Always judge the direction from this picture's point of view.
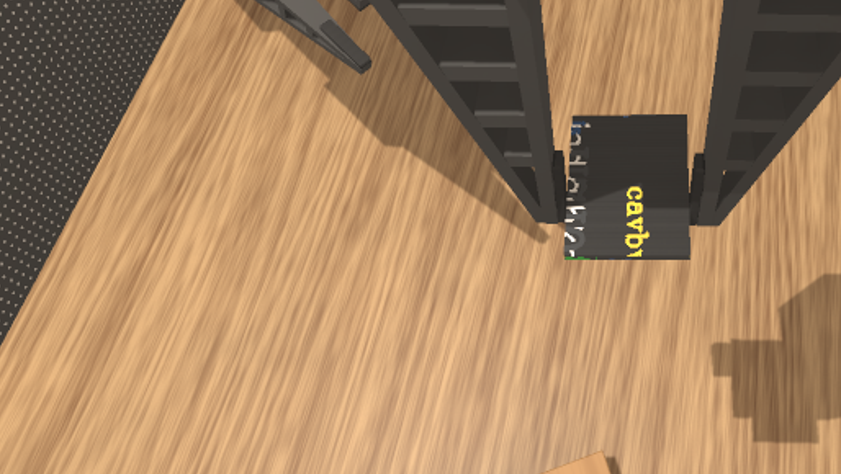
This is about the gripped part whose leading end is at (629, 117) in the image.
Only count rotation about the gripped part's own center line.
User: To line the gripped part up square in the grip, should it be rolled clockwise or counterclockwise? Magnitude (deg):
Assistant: clockwise, 3 degrees

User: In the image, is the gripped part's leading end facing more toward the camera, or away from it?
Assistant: away

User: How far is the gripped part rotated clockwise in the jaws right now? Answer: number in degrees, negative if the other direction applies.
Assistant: -3
